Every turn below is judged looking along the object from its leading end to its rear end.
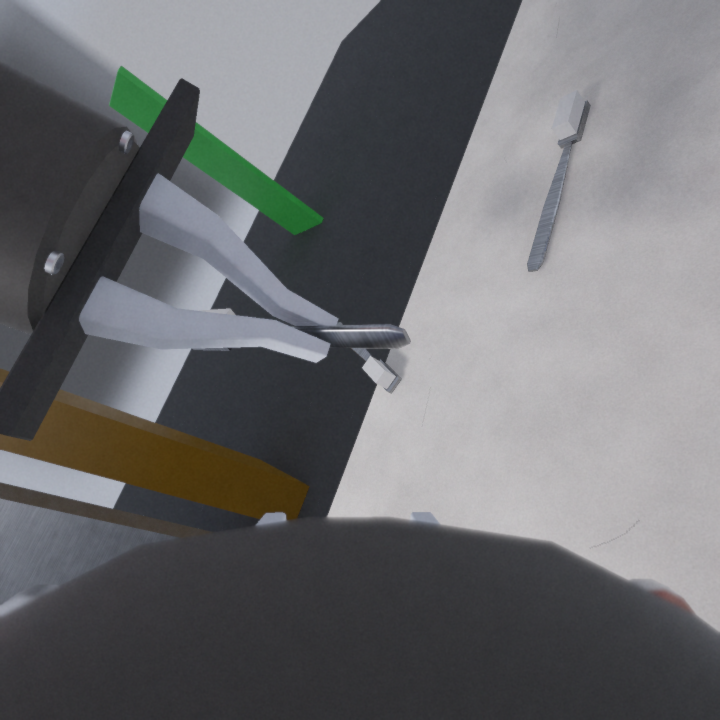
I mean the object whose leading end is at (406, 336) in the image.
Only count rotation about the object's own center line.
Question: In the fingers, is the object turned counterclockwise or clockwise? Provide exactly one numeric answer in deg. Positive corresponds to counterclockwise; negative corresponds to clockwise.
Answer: -17
